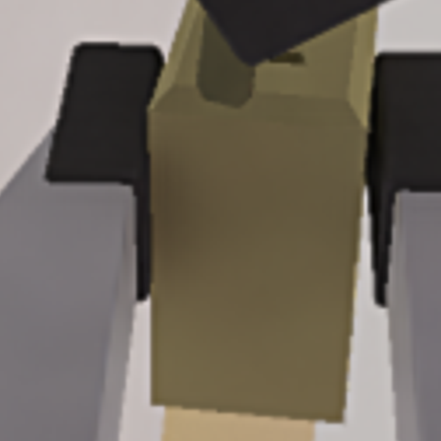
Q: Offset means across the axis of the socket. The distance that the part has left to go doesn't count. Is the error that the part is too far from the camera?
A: No
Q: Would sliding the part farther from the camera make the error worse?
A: No
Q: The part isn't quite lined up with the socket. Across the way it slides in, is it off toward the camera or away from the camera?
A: toward
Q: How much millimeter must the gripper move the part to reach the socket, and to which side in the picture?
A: 4.2 mm to the right
